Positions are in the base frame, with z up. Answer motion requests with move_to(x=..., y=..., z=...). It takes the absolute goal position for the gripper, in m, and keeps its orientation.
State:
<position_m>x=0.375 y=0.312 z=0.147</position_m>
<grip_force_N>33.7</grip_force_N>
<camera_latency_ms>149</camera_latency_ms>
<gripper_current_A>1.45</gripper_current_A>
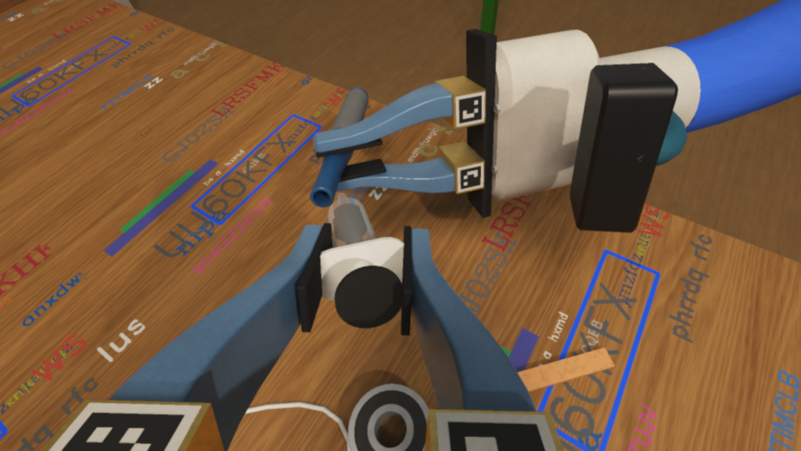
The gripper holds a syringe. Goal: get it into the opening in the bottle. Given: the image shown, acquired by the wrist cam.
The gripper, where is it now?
x=0.375 y=0.312 z=0.147

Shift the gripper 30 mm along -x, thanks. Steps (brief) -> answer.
Now at x=0.375 y=0.312 z=0.147
Move by x=-0.030 y=0.000 z=0.000
x: 0.375 - 0.030 = 0.345
y: 0.312 + 0.000 = 0.312
z: 0.147 + 0.000 = 0.147
Answer: move_to(x=0.345, y=0.312, z=0.147)
